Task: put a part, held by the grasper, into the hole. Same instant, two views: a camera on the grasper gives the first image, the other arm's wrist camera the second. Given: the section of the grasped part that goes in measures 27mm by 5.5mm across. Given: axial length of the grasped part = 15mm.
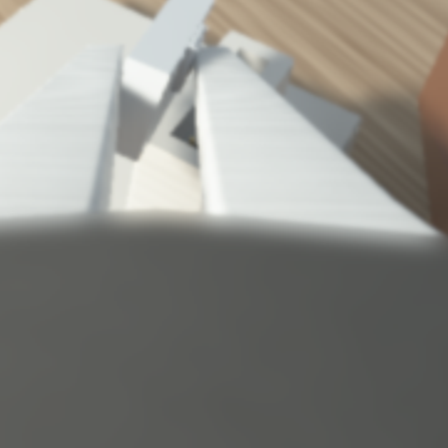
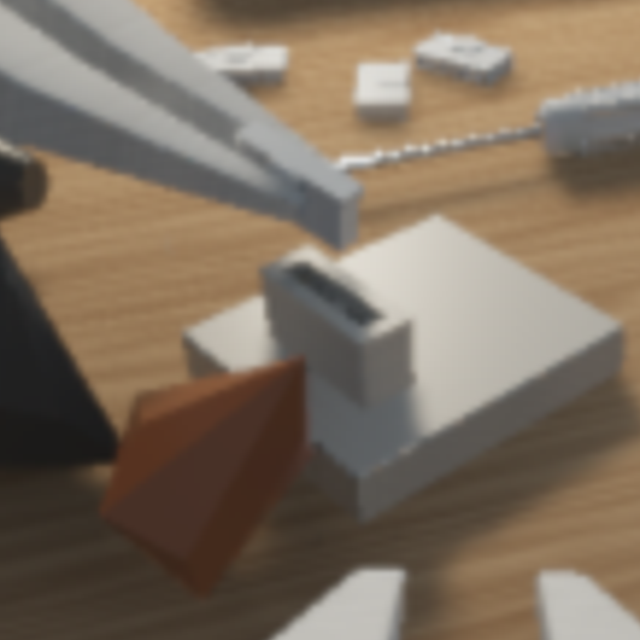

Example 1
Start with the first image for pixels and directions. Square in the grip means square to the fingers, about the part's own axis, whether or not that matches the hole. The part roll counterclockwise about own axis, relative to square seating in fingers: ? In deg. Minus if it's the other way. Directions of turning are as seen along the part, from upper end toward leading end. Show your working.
Across its leading end, its midline runs from (129, 102) to (163, 117)
Square in the fingers, that would run from (128, 105) to (163, 114)
So it's rolled about 16° clockwise
Answer: -16

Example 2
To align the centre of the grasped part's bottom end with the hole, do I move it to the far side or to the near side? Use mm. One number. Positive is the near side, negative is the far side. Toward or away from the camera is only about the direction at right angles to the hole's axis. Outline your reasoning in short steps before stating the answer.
The first image: leading end at (146, 110), hole at (222, 95)
The second image: leading end at (299, 215), hole at (333, 291)
Let g be the gap along the axis, d the offset away from the first image's camera, and s the offset to the right in the first image
s ≈ -11.2 mm
In the first image it looks -4.9 mm out along the axis: 0.76 g + 0.64 d + 0.03 s = -4.9
In the second image it looks 16.1 mm out along the axis: 0.83 g - 0.34 d - 0.44 s = 16.1
Solving: g = 7.1 mm, d = -15.6 mm
Answer: -15.6

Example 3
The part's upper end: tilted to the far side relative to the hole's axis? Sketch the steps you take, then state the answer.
Leading end at (146, 110)
10 mm back along its center line: (165, 53)
If it were straight, that would be at (156, 58)
The difference has a component of 8.0 px to the far side
At about 4.38 px/mm, that's 8.0 / 4.38 = 1.8 mm
Its upper end leans asin(1.8 / 10) = 10° that way, so its leading end points to the near side
Answer: Yes

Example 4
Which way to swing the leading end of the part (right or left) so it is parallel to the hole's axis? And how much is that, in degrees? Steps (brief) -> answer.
Leading end at (146, 110)
10 mm back along its center line: (165, 53)
If it were straight, that would be at (156, 58)
The difference has a component of 7.9 px right
At about 6.9 px/mm, that's 7.9 / 6.9 = 1.1 mm
Its upper end leans asin(1.1 / 10) = 6° that way, so its leading end points left
Answer: Right, 6°

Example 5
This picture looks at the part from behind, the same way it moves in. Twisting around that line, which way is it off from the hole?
Counterclockwise.

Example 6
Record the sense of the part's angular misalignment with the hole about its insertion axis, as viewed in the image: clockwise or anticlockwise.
anticlockwise

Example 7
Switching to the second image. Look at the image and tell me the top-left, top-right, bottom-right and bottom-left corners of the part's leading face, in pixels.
(242, 191), (261, 179), (358, 240), (339, 254)

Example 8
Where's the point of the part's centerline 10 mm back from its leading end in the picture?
(298, 178)

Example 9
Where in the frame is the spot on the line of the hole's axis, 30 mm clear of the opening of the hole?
(320, 156)

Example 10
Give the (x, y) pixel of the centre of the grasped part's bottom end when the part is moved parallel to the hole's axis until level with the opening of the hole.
(302, 244)

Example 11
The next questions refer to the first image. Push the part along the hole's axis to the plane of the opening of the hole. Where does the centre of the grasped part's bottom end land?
(139, 144)

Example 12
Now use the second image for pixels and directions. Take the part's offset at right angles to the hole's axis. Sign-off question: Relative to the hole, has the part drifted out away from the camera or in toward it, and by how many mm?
Out away from the camera, 18.4 mm

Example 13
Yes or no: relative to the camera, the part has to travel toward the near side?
Yes

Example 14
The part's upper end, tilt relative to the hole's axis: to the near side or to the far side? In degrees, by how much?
Near side, 12°

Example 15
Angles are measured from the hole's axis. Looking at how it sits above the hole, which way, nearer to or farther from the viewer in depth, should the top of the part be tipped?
Away from the viewer
